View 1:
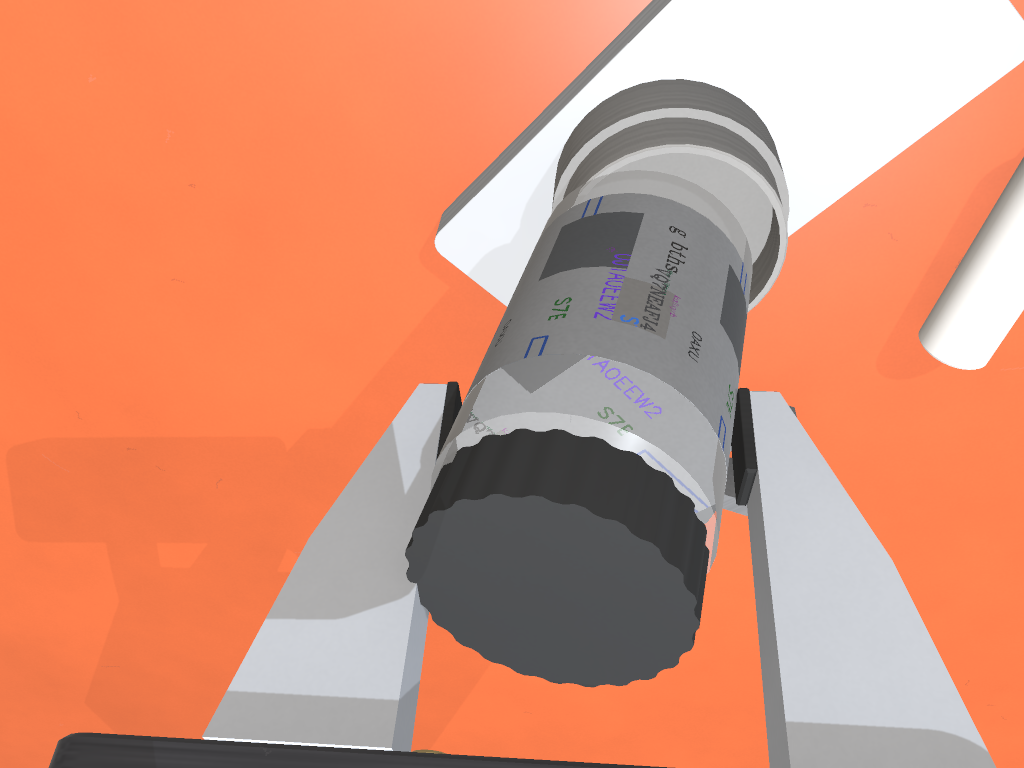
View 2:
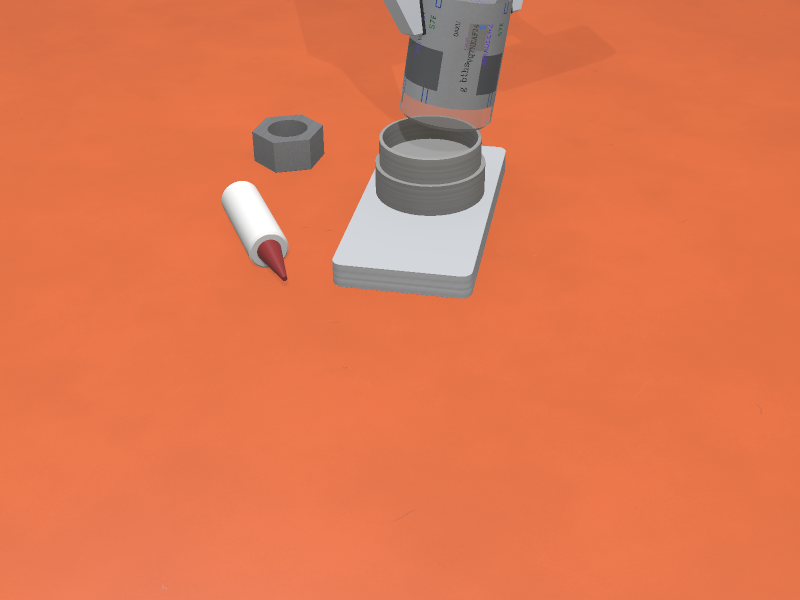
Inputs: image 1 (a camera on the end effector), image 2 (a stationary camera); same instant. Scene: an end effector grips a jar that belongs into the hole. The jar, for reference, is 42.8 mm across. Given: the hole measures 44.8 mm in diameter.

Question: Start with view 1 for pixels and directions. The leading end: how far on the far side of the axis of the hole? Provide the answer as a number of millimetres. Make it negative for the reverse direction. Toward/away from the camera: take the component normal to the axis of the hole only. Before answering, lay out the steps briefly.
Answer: View 1: leading end at (644, 262), hole at (671, 251)
View 2: leading end at (444, 116), hole at (430, 136)
Let g be the gap along the axis, d the offset away from view 1's camera, and s the offset to the right in view 1
s ≈ -5.6 mm
In view 1 it looks 1.7 mm out along the axis: 0.53 g + 0.85 d + 0.02 s = 1.7
In view 2 it looks 8.9 mm out along the axis: 0.9 g + 0.32 d - 0.28 s = 8.9
Solving: g = 9.5 mm, d = -3.8 mm
Answer: -3.8
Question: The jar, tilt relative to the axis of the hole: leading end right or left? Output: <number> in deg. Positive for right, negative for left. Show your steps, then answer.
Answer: Leading end at (644, 262)
50 mm back along its center line: (596, 427)
If it were straight, that would be at (652, 430)
The difference has a component of 54.9 px left
At about 6.21 px/mm, that's 54.9 / 6.21 = 8.8 mm
Its rear end leans asin(8.8 / 50) = 10° that way, so its leading end points right
Answer: 10
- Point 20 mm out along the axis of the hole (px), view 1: (675, 305)
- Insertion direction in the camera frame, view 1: [0.08, -0.65, 0.75]
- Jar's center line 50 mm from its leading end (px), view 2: (462, 9)
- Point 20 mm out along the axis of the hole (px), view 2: (430, 96)
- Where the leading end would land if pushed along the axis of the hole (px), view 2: (444, 135)
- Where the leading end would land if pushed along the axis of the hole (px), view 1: (643, 238)
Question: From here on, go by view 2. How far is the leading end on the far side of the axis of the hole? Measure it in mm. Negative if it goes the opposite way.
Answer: 1.0
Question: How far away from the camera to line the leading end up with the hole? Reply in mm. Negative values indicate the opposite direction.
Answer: -1.0
